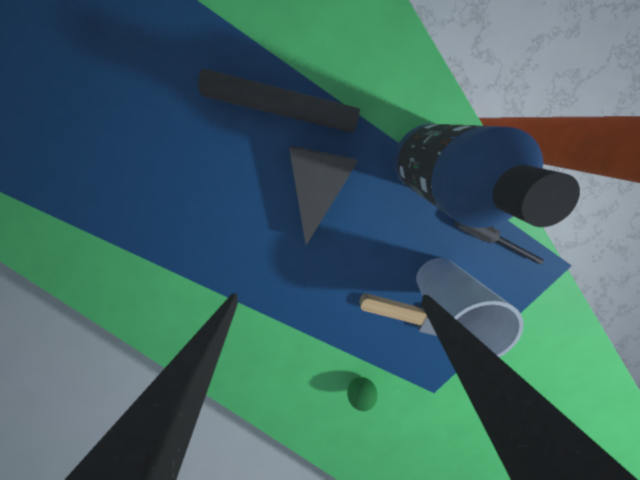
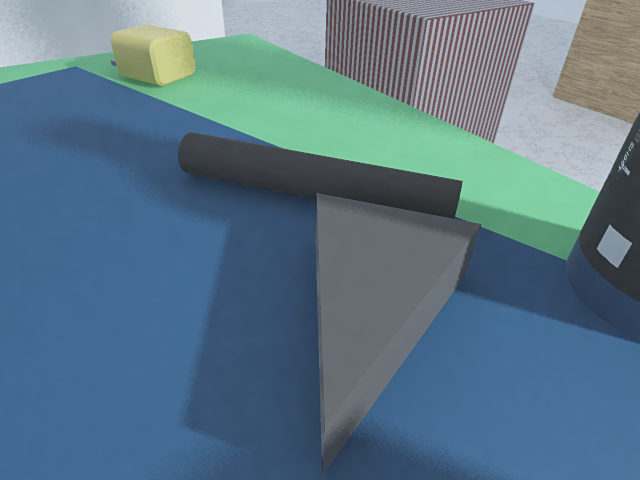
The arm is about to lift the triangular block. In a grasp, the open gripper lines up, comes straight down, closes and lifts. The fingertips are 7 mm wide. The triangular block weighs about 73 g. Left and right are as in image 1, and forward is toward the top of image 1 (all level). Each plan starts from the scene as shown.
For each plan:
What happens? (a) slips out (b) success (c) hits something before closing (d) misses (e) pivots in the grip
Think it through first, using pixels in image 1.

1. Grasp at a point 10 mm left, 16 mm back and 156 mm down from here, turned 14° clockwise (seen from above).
Open fingertips: (268, 209) and (351, 229)
Their height above the table: 36 mm
Way in: clear.
Between the pads: nothing. They close 10 mm short of it.
Answer: d

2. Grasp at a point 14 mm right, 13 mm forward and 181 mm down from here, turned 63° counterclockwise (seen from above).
Open fingertips: (314, 219) and (355, 147)
Their height above the table: 11 mm
Way in: a finger hits the triangular block at (316, 225).
Answer: c

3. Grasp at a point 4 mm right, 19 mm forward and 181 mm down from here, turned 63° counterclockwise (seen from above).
Open fingertips: (304, 214) and (344, 141)
Their height above the table: 11 mm
Way in: a finger hits the triangular block at (306, 219).
Answer: c
